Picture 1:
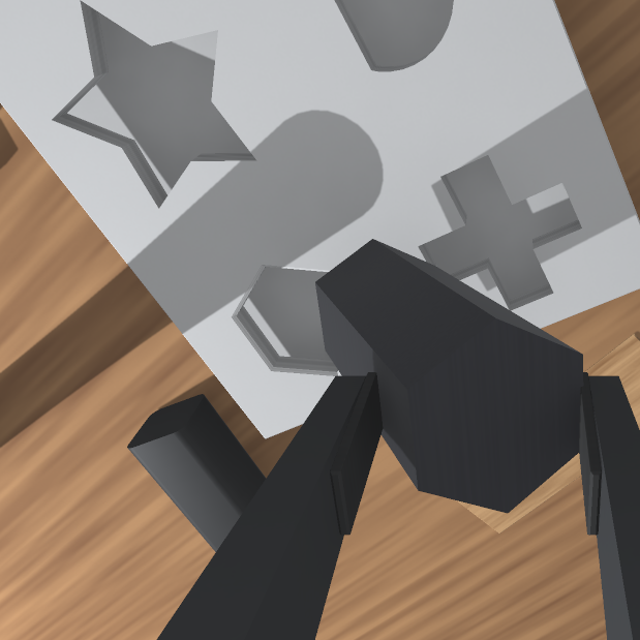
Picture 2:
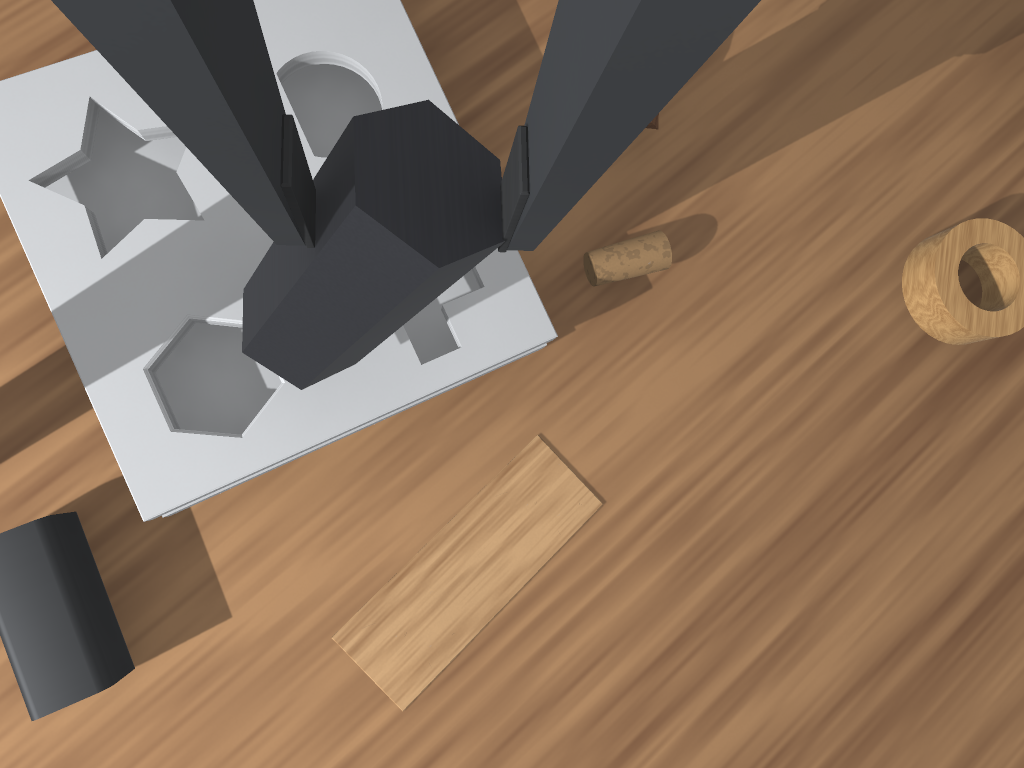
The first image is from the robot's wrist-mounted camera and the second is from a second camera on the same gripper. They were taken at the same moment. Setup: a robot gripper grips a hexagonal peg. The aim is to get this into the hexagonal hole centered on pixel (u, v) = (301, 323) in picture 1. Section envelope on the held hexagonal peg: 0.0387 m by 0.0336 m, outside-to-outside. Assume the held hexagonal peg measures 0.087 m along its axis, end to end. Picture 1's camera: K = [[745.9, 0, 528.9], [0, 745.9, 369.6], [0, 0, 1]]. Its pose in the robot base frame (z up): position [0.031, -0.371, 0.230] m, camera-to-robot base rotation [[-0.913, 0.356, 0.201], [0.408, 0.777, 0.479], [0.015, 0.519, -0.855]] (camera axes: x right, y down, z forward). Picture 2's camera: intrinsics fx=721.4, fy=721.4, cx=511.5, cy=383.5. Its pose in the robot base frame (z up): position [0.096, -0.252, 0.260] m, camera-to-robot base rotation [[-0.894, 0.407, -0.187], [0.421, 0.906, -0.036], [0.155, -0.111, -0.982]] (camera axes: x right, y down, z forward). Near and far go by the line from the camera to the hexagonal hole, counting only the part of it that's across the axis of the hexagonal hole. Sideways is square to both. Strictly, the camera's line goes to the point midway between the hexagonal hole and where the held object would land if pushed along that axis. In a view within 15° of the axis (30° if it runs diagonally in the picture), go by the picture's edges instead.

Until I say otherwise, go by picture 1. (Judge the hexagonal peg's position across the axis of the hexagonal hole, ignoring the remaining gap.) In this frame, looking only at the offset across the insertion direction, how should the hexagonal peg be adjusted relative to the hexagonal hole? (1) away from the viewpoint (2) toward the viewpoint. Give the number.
1

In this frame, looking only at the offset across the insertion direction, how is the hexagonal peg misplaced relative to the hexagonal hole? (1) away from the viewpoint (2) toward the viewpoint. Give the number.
2

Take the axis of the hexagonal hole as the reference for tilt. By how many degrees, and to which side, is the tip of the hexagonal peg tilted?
16° to the left

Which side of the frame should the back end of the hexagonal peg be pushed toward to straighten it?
Left

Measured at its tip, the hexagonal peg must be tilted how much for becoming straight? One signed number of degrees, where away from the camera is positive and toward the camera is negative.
-21°

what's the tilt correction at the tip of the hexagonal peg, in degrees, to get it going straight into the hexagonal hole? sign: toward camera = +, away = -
+21°
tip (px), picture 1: (380, 307)
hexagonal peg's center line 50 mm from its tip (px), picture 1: (437, 360)
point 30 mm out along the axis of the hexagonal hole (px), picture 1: (274, 374)
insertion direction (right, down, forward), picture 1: [-0.01, -0.52, 0.85]
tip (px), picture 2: (301, 327)
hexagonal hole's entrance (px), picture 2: (214, 375)
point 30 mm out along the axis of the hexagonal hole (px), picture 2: (187, 362)
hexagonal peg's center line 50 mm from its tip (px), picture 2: (364, 257)
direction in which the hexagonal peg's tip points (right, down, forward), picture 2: [-0.54, 0.28, 0.79]
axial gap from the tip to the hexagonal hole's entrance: 15.0 mm
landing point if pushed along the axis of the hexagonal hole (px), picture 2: (307, 336)
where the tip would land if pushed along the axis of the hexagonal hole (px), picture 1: (388, 284)

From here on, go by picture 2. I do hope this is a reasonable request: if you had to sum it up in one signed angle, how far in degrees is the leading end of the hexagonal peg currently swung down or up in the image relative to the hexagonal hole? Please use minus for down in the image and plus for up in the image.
-11°

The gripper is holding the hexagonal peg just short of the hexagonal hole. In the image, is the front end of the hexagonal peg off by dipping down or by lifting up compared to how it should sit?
down
